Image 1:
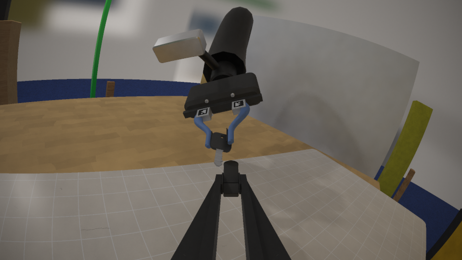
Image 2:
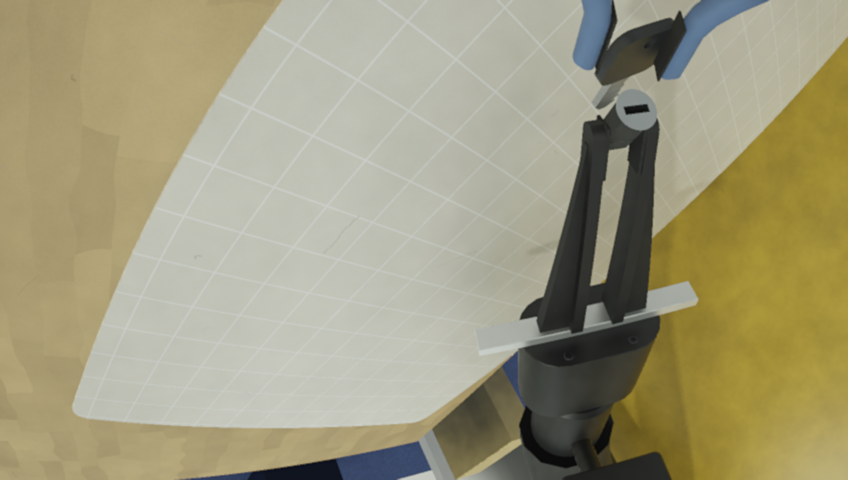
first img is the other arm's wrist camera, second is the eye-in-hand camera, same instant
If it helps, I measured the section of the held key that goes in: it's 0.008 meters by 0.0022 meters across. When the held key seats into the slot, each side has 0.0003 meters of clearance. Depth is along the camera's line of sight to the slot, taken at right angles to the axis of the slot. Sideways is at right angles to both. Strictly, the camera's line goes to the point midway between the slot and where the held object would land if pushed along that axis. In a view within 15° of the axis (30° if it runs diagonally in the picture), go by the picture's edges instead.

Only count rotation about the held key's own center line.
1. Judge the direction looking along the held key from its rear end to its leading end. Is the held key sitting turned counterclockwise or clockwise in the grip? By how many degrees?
Counterclockwise, 30°

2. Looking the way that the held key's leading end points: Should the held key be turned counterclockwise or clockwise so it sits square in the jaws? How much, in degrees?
Clockwise, 30°

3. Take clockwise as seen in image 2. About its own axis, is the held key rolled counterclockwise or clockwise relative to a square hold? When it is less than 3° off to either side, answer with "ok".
Counterclockwise

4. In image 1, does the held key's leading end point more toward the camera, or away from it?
Toward
